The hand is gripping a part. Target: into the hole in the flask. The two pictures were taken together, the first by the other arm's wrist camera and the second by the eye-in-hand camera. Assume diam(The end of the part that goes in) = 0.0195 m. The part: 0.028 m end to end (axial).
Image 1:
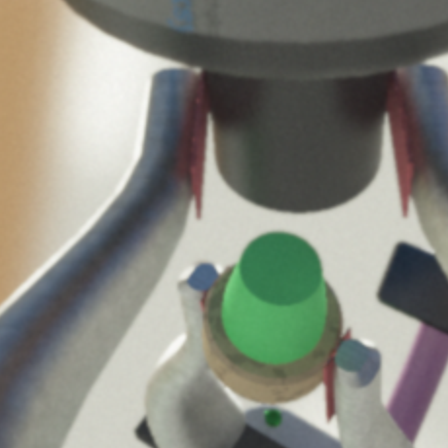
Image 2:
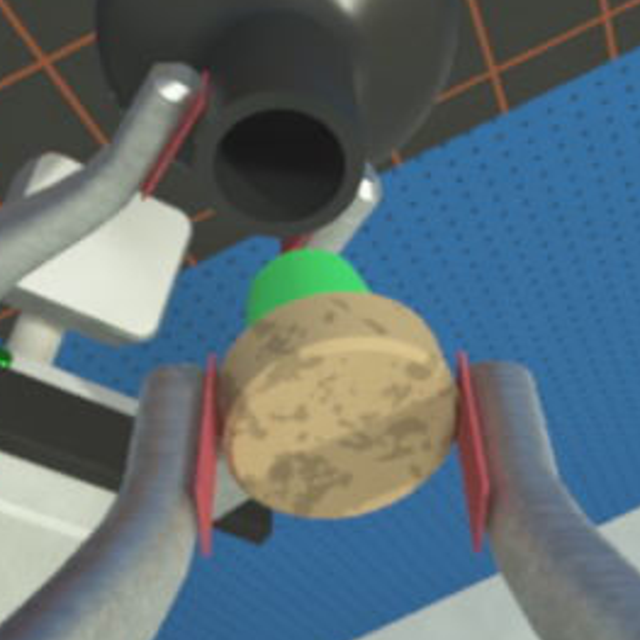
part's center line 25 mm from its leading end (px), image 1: (270, 332)
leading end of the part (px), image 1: (280, 267)
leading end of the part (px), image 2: (304, 297)
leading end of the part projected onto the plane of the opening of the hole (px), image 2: (298, 173)
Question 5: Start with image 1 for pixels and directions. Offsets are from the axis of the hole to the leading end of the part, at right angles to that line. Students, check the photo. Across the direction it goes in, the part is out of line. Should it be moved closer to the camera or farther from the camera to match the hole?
Closer
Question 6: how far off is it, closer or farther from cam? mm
farther, 1 mm
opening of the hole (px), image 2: (279, 168)
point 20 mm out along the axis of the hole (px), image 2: (281, 244)
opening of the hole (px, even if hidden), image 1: (297, 149)
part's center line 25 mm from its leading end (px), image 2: (340, 423)
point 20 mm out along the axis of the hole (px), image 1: (297, 232)
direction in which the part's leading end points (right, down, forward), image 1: [0.05, -0.70, -0.71]
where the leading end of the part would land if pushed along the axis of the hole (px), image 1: (278, 146)
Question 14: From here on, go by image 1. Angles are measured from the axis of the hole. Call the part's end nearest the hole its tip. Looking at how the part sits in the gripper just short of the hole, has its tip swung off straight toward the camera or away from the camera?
Its tip has swung 6.6° toward the camera.
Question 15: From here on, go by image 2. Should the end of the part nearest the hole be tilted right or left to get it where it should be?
right
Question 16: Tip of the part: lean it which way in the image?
Right
